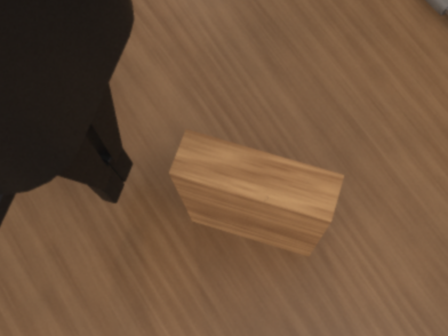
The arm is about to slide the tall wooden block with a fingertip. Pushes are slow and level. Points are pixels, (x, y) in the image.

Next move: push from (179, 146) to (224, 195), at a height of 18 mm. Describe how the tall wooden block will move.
It slides, and turns counterclockwise by about 10° (seen from above).
